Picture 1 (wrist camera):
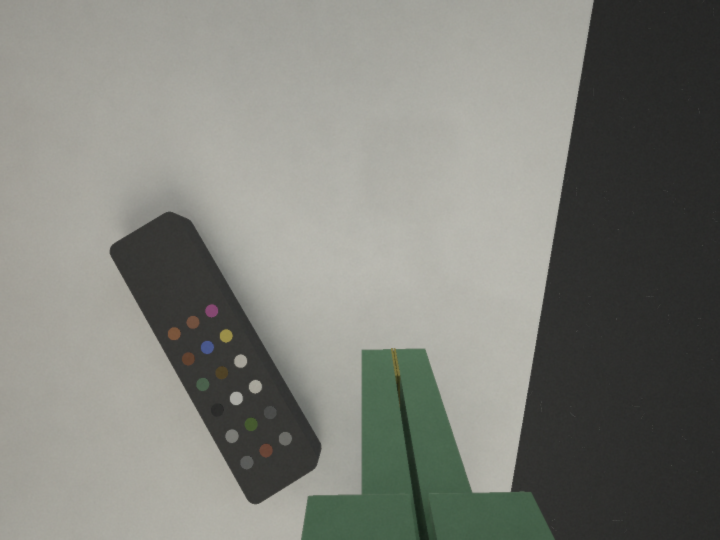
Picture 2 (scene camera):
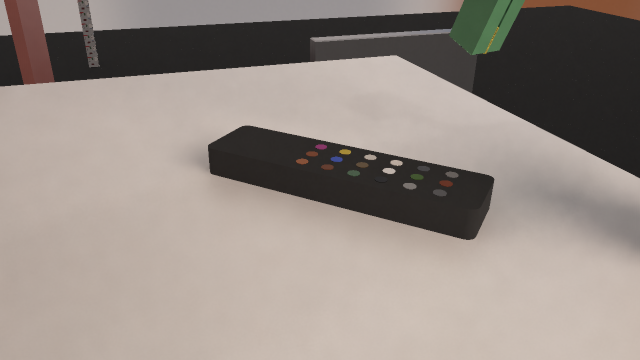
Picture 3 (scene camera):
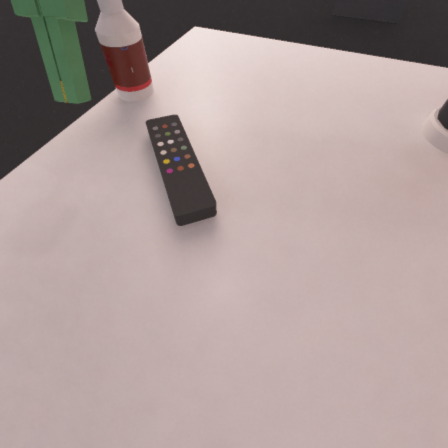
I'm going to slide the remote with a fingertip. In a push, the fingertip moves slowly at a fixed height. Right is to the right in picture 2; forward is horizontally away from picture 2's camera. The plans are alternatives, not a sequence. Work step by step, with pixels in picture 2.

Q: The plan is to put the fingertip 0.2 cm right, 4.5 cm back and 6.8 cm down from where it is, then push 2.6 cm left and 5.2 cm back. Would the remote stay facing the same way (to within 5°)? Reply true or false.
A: Center of mass: [342, 174]
Path: [480, 175] to [455, 220]
Looking along the push, its line passes 7.0 cm left of the center of mass.
Pushing on the left turns it clockwise.
Answer: false

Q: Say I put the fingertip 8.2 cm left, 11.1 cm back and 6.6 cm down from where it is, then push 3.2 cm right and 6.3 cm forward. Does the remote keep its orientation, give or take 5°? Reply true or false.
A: Center of mass: [342, 174]
Path: [343, 230] to [394, 173]
Looking along the push, its line passes 2.5 cm right of the center of mass.
Pushing on the right turns it counterclockwise.
Answer: false

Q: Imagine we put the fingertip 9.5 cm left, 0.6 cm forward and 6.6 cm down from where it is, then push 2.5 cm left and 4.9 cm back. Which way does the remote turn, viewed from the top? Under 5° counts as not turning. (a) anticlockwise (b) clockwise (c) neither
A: Center of mass: [342, 174]
Path: [316, 138] to [274, 169]
Looking along the push, its line passes 4.0 cm right of the center of mass.
Pushing on the right turns it counterclockwise.
Answer: a

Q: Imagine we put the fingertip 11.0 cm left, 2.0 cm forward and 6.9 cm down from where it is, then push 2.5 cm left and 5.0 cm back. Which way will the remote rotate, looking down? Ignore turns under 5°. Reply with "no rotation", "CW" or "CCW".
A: Center of mass: [342, 174]
Path: [296, 134] to [252, 164]
Looking along the push, its line passes 5.9 cm right of the center of mass.
Pushing on the right turns it counterclockwise.
Answer: CCW

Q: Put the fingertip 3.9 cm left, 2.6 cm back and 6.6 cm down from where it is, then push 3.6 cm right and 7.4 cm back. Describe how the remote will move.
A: Center of mass: [342, 174]
Path: [406, 159] to [499, 221]
Looking along the push, its line passes 4.8 cm left of the center of mass.
Pushing on the left turns it clockwise.
Answer: It slides, and turns clockwise by about 20° (seen from above).

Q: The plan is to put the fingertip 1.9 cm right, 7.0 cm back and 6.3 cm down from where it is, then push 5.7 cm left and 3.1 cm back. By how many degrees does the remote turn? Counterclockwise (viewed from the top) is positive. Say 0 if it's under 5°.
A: Center of mass: [342, 174]
Path: [524, 189] to [431, 216]
Looking along the push, its line passes 6.4 cm left of the center of mass.
Pushing on the left turns it clockwise.
Answer: -25
